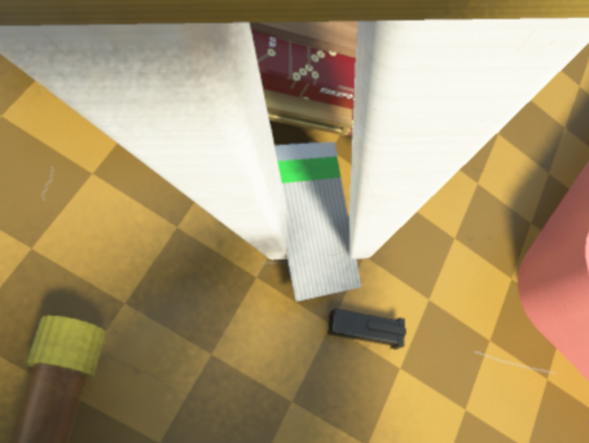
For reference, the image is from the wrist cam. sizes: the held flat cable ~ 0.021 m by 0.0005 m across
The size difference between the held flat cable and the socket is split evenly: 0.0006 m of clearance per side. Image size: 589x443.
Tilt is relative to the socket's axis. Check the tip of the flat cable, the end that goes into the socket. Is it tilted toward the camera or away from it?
Toward the camera
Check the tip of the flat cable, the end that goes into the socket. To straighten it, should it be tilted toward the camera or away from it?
Away from it
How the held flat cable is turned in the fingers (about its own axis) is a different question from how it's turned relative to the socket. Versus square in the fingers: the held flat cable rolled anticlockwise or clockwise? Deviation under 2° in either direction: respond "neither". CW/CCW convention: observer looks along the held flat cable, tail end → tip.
clockwise
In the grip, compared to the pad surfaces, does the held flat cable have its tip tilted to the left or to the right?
left
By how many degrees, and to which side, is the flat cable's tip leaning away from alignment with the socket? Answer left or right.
10 degrees, left
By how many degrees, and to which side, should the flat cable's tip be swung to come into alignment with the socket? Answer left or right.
10 degrees, right
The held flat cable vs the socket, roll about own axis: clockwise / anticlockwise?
clockwise
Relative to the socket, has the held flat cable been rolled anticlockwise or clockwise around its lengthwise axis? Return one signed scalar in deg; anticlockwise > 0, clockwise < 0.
-6
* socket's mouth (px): (304, 121)
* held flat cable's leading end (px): (301, 144)
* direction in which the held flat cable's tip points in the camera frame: [-0.18, -0.98, -0.05]
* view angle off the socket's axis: 58°
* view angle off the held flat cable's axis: 79°
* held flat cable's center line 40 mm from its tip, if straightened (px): (303, 286)
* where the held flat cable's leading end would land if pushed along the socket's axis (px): (301, 126)
